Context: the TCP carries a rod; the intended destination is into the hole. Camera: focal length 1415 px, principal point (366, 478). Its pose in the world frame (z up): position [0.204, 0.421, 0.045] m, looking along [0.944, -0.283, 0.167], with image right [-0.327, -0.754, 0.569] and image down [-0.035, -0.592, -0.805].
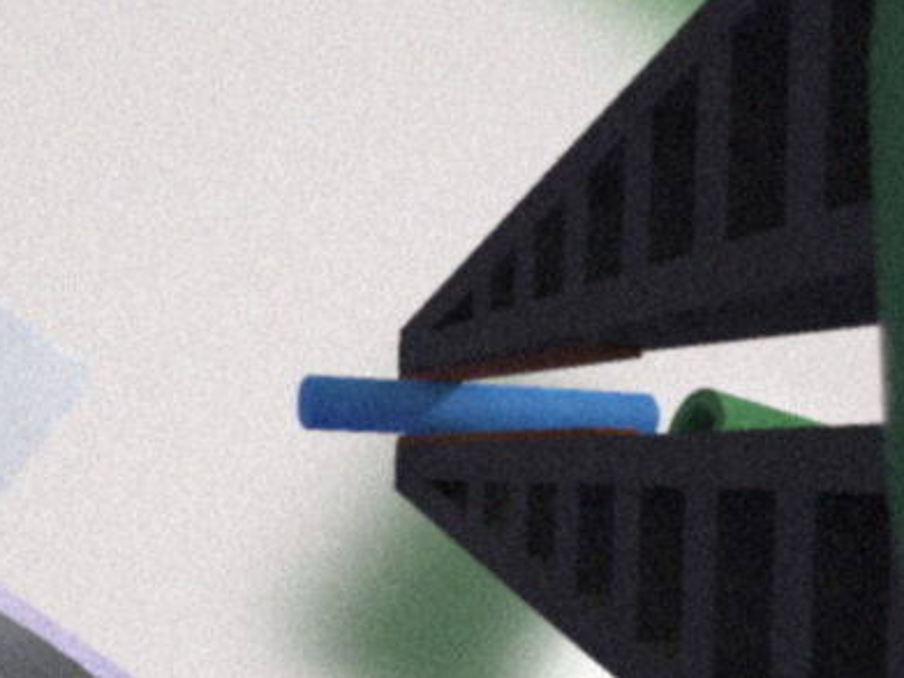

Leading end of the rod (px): (648, 418)
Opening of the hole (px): (692, 437)
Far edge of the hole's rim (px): (677, 432)
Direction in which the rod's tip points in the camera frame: [0.94, 0.03, 0.34]
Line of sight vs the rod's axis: 59°
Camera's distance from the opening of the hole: 14.9 cm
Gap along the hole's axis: 7.6 mm
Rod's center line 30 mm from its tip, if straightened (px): (369, 337)
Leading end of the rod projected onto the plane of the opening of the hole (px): (712, 437)

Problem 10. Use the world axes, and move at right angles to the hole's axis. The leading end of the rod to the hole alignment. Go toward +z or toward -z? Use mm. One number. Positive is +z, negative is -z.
0.0

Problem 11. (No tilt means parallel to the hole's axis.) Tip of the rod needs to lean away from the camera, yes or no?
No

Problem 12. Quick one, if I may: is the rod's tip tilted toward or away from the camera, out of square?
Away

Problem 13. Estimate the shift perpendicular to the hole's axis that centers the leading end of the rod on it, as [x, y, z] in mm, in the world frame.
[3.7, 0.0, 0.0]

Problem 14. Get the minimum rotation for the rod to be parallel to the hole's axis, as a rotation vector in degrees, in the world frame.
[12, 0, -1]

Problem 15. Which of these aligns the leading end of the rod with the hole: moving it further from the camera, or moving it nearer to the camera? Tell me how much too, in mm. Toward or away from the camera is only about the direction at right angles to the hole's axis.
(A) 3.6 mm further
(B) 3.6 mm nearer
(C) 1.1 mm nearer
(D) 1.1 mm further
A

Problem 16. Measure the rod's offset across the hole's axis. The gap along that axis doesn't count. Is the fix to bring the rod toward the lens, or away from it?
Away from the lens, 3.6 mm.

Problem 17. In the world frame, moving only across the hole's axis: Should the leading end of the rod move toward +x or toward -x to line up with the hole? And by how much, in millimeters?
+x, 3.7 mm

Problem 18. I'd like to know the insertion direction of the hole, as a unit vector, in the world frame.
[0.00, -0.92, 0.39]

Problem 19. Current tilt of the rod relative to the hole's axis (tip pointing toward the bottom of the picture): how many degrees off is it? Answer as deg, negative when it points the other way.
-12

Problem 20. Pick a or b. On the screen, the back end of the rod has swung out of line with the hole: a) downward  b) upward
a
